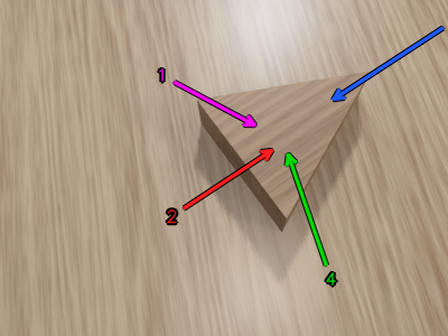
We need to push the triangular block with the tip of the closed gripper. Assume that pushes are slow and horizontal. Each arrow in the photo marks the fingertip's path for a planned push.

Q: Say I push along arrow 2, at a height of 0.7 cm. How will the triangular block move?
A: It slides along with almost no turn.
